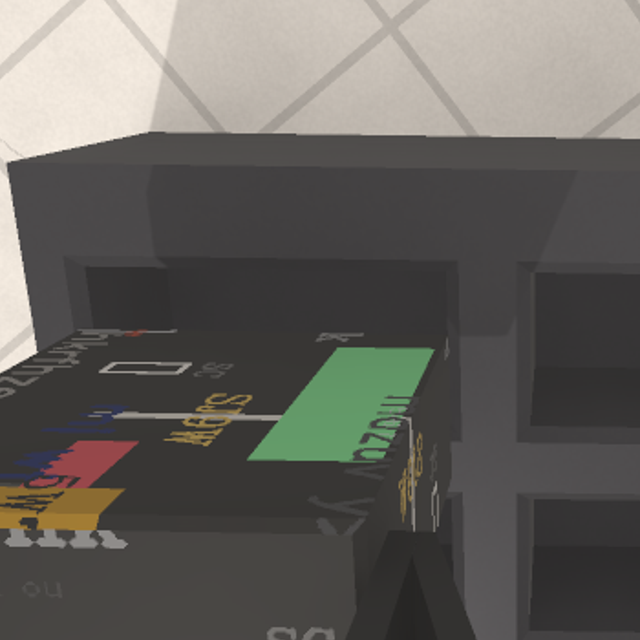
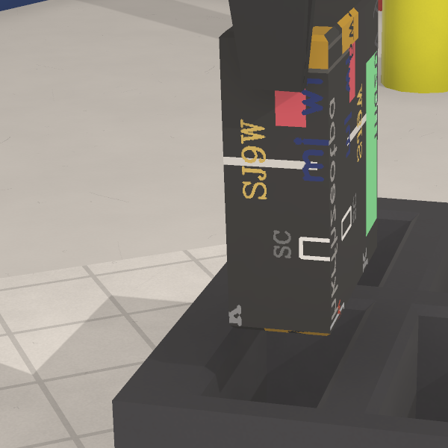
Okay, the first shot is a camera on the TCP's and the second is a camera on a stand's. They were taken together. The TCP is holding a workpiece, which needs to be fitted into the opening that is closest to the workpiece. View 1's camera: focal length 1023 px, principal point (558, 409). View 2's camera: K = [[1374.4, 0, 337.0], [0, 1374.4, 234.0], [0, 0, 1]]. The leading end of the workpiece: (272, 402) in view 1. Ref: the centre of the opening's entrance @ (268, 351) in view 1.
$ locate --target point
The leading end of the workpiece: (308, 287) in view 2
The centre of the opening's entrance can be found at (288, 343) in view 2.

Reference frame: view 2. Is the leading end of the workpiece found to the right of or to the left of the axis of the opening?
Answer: Right
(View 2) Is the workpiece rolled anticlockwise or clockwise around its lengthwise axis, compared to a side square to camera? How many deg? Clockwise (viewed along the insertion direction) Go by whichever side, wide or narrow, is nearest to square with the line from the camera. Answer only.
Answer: Clockwise, 14°
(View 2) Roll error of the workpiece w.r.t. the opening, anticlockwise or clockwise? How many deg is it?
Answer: 0°
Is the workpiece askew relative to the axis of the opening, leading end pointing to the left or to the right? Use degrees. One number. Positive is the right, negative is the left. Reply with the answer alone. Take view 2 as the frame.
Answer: 1
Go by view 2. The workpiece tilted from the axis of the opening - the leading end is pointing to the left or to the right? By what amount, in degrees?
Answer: Right, 1°
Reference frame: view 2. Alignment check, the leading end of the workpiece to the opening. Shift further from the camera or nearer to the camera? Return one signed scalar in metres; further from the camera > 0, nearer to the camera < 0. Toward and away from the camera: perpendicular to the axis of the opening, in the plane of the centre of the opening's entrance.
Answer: -0.003
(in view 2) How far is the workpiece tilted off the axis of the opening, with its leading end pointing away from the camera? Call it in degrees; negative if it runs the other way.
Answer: 0
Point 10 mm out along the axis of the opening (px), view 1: (249, 372)
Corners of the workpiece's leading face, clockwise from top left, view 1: (92, 333), (442, 339), (445, 467), (110, 461)
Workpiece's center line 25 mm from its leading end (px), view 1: (212, 470)
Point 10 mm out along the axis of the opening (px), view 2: (287, 300)
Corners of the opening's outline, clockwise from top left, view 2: (266, 293), (366, 302), (314, 403), (197, 390)
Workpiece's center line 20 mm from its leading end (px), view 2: (307, 198)
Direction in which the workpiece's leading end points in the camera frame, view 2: [0.01, 0.94, 0.34]
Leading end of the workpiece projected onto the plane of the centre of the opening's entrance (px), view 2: (308, 338)
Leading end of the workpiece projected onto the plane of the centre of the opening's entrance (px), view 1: (293, 375)
